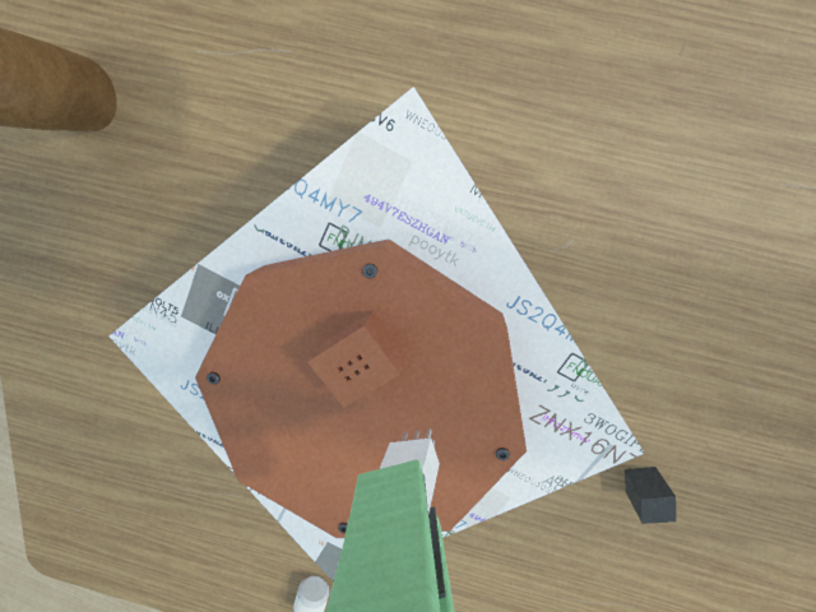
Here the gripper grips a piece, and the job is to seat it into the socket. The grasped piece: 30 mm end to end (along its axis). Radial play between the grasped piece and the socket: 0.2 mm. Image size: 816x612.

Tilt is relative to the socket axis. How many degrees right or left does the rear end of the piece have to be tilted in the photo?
6° right.

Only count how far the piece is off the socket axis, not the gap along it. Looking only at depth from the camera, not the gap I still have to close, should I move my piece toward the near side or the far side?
Toward the near side.

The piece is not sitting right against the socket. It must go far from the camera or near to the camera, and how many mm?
Near to the camera, by 11 mm.

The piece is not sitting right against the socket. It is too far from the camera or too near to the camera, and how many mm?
Too far from the camera, by 11 mm.

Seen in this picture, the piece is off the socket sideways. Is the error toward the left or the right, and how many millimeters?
Toward the right, 24 mm

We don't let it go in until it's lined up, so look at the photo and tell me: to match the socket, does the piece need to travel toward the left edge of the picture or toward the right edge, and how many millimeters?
Toward the left edge, 24 mm

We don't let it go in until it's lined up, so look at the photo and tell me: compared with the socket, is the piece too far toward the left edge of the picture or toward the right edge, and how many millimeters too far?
Toward the right edge, 24 mm

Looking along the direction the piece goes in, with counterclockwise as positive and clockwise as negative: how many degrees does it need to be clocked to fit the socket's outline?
18°

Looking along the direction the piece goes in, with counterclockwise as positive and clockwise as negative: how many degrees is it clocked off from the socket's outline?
-18°

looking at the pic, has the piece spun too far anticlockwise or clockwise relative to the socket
clockwise
